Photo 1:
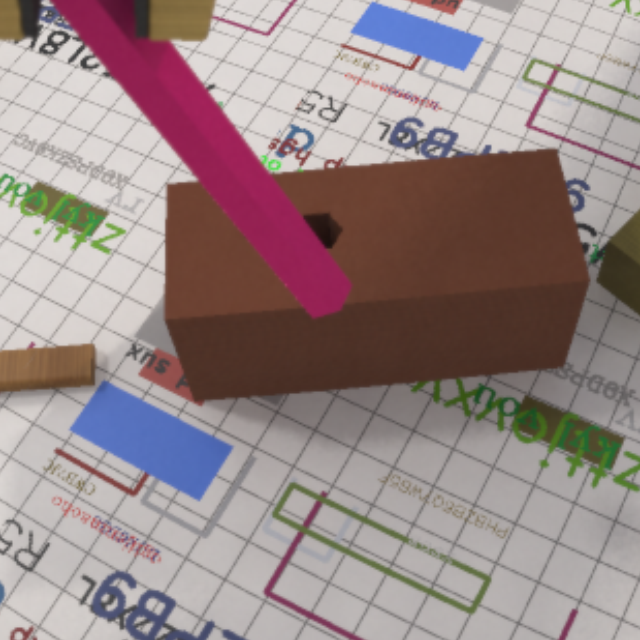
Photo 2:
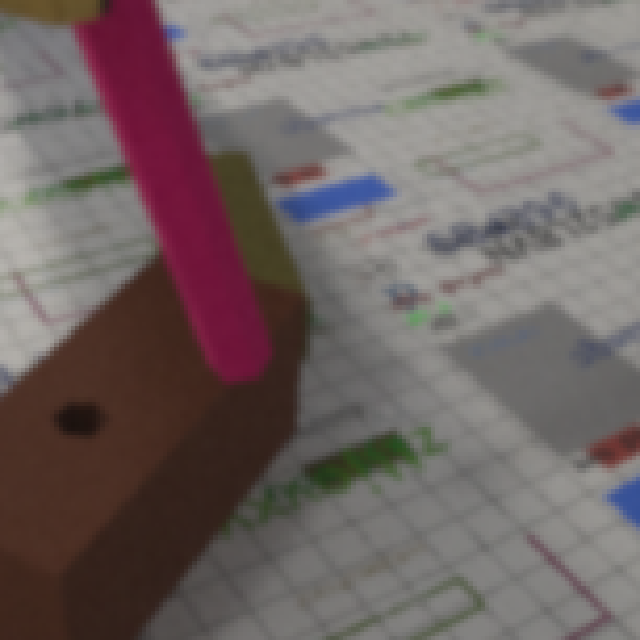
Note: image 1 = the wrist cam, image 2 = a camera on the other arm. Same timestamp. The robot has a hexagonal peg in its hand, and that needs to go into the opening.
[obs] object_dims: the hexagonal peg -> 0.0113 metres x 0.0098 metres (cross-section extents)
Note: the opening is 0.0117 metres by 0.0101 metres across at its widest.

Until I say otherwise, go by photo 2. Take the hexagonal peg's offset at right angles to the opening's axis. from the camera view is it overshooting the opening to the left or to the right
to the right
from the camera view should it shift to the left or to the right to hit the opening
to the left
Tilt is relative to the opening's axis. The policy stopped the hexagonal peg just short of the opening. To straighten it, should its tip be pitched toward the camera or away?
Its tip should be pitched toward the camera.
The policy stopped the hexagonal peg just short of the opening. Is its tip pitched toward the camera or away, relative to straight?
Its tip is pitched away from the camera.
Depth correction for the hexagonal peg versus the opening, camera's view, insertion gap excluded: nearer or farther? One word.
farther
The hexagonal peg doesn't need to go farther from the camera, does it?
Yes, it does.
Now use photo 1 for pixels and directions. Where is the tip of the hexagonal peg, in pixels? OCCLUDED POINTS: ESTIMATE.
(325, 293)
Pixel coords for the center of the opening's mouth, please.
(317, 231)
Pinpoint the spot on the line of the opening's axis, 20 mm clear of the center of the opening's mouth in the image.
(312, 178)
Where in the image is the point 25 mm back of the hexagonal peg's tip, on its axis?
(267, 219)
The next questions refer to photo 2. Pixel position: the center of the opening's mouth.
(80, 418)
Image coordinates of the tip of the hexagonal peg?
(240, 357)
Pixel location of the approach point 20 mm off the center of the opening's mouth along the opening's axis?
(73, 339)
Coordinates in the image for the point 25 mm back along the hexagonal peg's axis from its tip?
(206, 266)
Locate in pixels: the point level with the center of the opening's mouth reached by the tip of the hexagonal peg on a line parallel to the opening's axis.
(237, 478)
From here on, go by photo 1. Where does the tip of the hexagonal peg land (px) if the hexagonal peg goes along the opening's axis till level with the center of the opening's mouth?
(332, 364)
